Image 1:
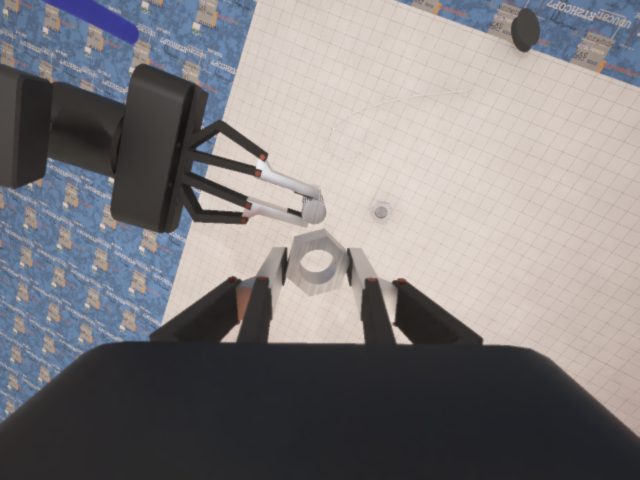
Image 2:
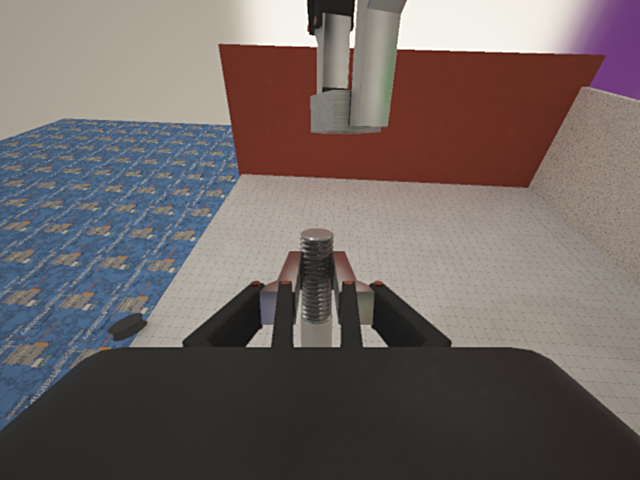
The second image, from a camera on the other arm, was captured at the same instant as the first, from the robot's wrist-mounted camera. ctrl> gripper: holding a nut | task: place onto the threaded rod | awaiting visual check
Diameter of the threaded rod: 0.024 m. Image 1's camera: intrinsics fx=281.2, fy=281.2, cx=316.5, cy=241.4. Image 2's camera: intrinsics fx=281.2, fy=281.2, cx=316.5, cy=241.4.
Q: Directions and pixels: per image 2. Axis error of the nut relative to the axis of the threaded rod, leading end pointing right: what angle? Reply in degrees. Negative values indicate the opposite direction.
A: 1
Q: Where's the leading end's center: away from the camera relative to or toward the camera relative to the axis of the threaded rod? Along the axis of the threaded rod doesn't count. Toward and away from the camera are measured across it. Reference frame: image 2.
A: Away
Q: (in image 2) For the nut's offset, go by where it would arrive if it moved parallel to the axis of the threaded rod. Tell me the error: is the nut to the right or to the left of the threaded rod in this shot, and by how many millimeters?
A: To the right, 17.7 millimeters
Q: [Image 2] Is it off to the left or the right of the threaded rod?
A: right
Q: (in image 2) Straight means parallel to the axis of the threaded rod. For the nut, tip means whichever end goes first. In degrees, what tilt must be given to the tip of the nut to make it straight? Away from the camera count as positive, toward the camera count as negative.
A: +2°
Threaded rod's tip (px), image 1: (313, 212)
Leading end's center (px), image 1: (316, 256)
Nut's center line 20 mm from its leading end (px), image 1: (317, 267)
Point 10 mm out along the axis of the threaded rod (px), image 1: (314, 214)
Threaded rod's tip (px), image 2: (316, 233)
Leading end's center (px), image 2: (346, 132)
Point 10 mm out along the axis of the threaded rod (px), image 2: (317, 219)
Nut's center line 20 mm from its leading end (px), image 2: (346, 96)
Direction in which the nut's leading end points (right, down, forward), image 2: [0.01, 0.95, 0.32]
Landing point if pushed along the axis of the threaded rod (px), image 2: (342, 230)
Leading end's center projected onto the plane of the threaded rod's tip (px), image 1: (314, 232)
